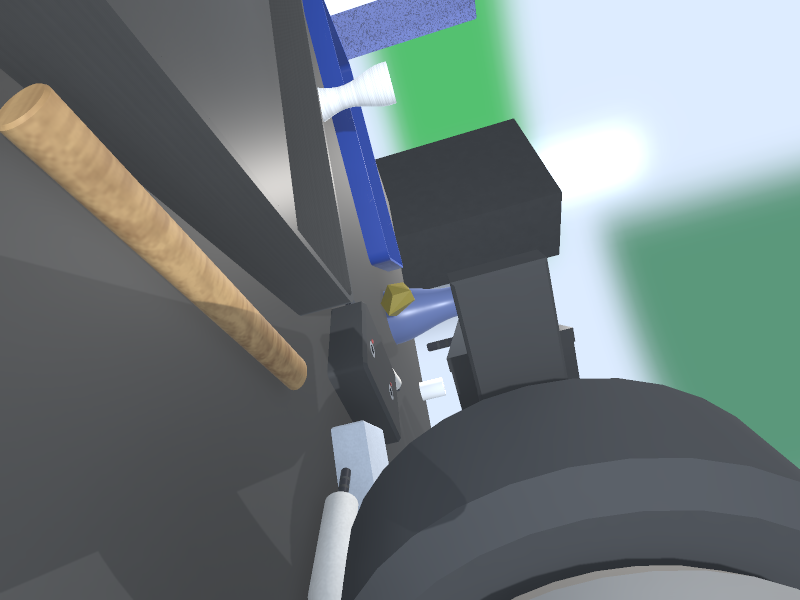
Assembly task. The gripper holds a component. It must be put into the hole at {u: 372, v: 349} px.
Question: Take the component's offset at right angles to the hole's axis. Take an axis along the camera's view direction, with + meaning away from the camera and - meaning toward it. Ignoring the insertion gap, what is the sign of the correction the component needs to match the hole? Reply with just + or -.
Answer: +
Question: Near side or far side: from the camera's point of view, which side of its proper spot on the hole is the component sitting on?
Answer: Near side
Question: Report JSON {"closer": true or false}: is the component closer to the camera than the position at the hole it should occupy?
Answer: {"closer": true}
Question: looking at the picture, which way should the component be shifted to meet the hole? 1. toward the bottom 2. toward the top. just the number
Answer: 2
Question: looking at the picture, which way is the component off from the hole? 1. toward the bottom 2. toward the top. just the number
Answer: 1
